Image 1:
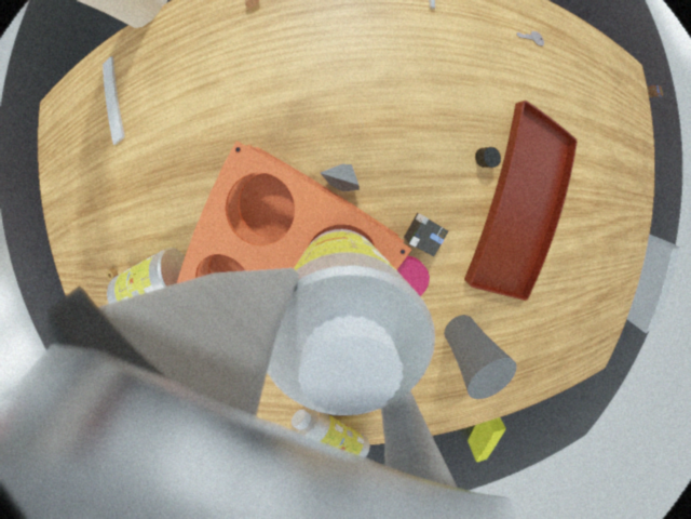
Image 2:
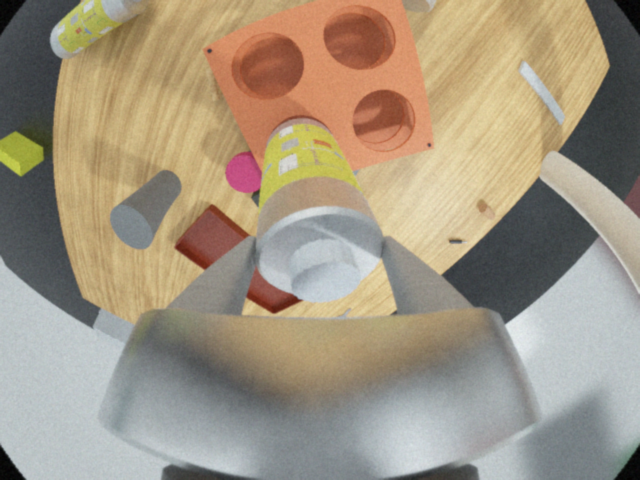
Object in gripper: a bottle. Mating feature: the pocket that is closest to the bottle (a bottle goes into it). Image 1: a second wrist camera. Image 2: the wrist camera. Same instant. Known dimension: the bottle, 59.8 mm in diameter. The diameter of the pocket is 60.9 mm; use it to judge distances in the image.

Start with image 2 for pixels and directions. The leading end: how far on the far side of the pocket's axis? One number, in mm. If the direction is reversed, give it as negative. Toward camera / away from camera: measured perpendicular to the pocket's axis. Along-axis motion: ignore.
-1.4

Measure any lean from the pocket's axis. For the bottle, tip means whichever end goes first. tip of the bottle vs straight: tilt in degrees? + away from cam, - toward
-5.1°

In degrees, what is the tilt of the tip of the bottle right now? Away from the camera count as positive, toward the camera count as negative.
-5.1°
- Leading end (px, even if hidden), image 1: (340, 267)
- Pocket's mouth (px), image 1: (341, 260)
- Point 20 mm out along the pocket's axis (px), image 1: (342, 269)
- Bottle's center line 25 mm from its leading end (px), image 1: (341, 276)
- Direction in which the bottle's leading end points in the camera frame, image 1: [-0.04, -0.21, 0.98]
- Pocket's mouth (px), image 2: (301, 147)
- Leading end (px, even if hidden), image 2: (300, 150)
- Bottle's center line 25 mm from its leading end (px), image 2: (303, 163)
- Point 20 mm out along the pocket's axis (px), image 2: (300, 154)

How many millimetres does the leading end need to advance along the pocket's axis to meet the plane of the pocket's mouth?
Can't tell exactly from this far: roughly 0 to 23 mm. A closer look would help.
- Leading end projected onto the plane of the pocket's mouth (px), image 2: (301, 145)
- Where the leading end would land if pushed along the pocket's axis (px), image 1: (340, 261)

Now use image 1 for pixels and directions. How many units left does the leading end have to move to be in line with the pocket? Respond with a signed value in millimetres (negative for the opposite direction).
-1.1
